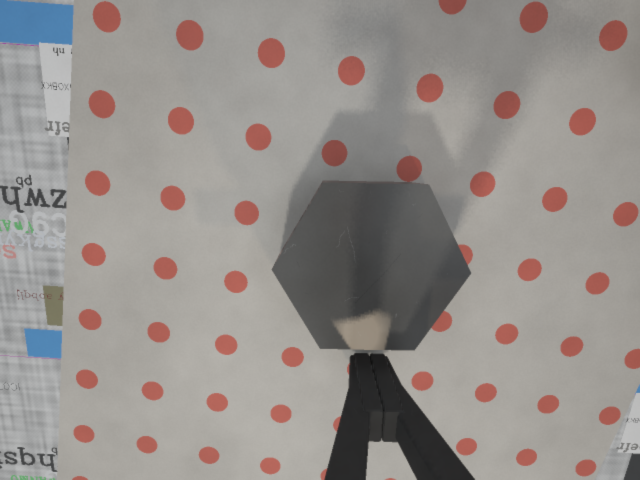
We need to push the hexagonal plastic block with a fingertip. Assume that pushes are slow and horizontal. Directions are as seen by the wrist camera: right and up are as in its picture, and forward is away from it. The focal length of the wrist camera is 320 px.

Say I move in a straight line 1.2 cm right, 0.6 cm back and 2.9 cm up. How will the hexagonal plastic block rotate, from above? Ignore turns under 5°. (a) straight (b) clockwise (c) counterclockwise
c
